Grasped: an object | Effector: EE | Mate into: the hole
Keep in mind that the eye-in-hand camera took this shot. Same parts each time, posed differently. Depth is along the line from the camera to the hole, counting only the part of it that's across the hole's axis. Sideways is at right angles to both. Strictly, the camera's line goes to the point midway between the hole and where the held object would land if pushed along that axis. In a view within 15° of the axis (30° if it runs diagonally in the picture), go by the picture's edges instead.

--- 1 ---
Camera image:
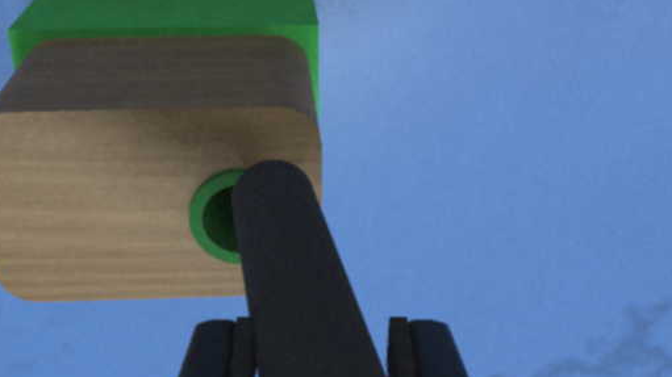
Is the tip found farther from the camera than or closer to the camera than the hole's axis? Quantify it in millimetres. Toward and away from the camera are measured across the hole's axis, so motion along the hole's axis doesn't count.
11.2 mm closer

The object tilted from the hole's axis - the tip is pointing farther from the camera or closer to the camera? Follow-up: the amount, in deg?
5° farther

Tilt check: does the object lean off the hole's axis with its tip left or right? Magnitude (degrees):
5° left

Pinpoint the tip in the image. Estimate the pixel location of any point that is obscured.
(272, 196)

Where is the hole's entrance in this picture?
(241, 219)

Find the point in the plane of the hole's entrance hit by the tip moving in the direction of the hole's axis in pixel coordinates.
(271, 164)

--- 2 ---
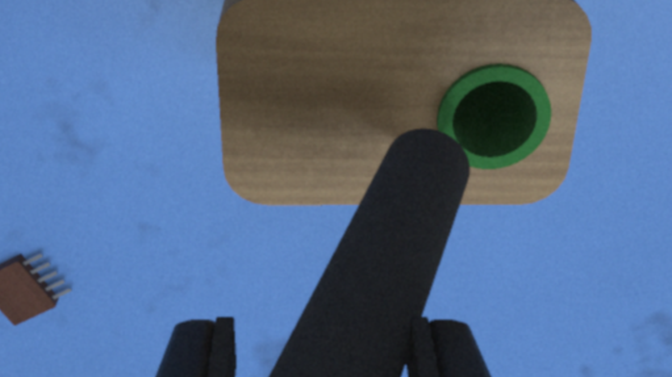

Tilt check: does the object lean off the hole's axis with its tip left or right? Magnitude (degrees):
17° right

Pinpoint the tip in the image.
(428, 163)

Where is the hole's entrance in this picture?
(494, 120)

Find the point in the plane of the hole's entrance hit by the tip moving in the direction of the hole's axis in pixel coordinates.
(419, 127)

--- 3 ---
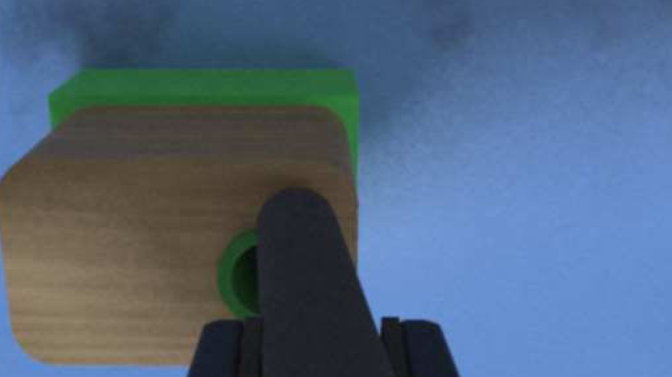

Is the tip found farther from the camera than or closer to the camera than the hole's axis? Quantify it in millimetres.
11.3 mm closer

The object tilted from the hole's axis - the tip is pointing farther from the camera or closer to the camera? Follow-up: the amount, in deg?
4° farther

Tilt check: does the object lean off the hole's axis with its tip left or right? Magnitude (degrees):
4° left

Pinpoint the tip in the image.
(296, 224)

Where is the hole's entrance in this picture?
(272, 280)

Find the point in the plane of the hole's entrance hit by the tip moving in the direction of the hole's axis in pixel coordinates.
(296, 221)

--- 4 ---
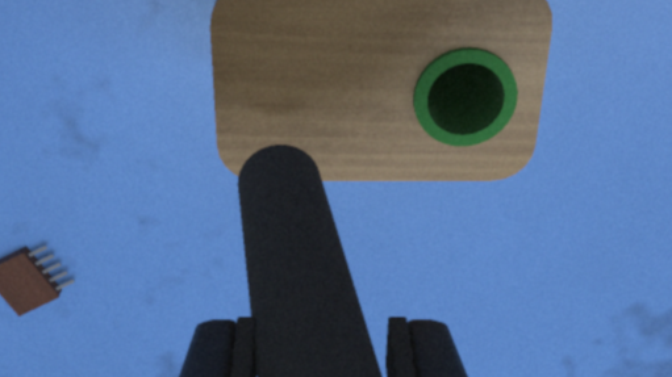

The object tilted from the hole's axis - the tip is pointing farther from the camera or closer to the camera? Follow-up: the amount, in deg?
1° farther

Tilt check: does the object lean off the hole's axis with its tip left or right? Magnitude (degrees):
7° left

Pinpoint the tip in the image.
(278, 180)

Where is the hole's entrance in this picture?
(465, 99)

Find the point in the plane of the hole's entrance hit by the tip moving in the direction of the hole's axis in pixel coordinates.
(282, 118)

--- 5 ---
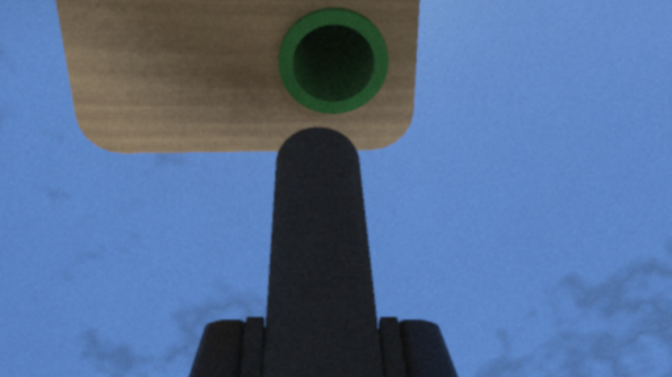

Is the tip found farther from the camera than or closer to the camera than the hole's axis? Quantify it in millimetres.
9.0 mm farther

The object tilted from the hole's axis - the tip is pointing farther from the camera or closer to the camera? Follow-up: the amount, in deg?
0°

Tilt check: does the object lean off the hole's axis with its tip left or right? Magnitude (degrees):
0°

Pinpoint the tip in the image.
(317, 161)

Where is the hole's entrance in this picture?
(333, 64)

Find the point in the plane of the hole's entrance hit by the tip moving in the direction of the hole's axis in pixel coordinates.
(316, 111)

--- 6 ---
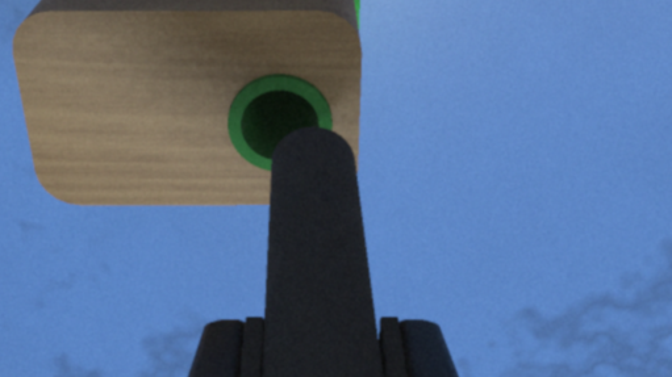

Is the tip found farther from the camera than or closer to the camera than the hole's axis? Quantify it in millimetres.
3.7 mm closer

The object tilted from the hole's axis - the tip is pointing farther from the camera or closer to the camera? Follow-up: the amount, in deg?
0°

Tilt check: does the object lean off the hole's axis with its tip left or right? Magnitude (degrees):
1° left

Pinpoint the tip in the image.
(313, 161)

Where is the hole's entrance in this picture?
(280, 126)

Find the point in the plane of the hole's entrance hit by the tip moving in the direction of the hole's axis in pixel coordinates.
(312, 108)

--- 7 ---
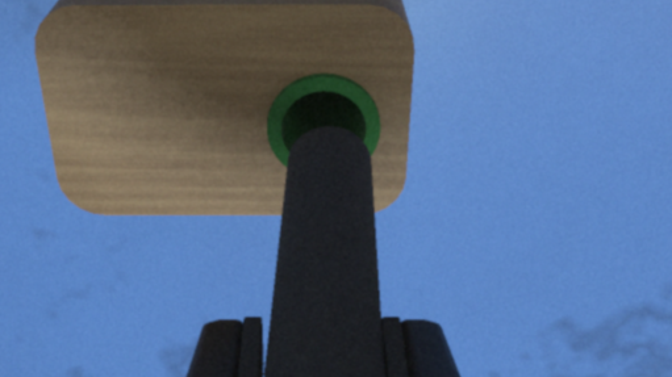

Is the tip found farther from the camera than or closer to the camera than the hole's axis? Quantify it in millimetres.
1.4 mm farther

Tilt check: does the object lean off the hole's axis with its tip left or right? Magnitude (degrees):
2° right

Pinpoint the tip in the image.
(329, 161)

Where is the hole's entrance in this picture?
(323, 130)

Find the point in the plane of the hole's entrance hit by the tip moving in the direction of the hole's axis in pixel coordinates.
(328, 137)

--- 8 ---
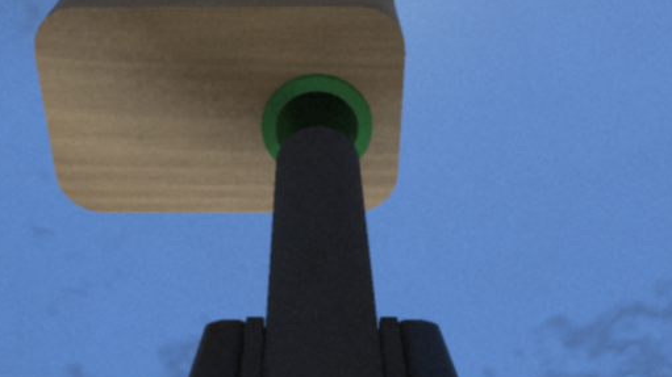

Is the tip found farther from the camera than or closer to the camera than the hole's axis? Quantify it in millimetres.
0.0 mm

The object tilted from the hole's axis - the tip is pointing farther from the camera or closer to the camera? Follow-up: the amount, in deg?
0°

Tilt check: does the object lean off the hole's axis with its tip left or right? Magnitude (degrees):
0°

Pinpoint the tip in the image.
(317, 161)

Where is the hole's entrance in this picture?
(316, 129)

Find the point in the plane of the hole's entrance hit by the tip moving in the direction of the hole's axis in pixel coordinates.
(316, 129)
